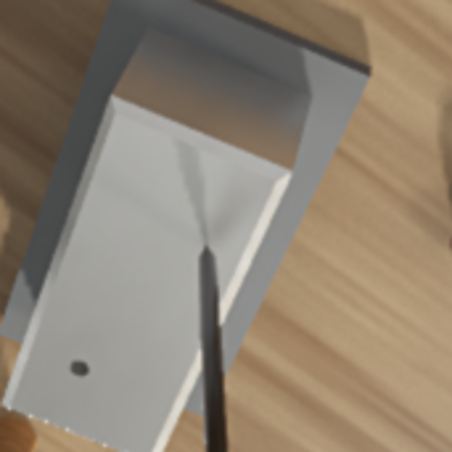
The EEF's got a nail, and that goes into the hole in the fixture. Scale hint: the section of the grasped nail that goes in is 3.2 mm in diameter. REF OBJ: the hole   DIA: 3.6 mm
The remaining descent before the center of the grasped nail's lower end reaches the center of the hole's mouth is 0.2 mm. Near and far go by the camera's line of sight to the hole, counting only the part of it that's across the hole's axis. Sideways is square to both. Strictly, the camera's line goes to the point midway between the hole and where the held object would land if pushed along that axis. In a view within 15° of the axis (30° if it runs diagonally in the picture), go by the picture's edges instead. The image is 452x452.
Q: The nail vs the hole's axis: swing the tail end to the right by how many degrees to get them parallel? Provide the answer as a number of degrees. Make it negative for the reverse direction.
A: -11
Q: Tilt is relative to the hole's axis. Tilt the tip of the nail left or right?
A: Right
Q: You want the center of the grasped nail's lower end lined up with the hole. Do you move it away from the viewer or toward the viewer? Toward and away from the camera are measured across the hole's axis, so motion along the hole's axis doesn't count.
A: away
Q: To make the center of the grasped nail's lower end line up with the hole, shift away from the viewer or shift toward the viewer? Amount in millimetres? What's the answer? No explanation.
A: away, 33 mm
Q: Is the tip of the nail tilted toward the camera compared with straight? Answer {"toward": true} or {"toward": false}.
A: {"toward": false}
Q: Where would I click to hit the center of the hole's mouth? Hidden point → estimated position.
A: [79, 368]
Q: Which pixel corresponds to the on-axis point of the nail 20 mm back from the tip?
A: [209, 315]
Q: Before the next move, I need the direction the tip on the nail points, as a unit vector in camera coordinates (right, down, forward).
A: [-0.05, -0.56, 0.82]
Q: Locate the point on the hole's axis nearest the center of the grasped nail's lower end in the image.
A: [79, 369]
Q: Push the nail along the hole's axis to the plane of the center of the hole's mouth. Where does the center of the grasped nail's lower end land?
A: [206, 245]
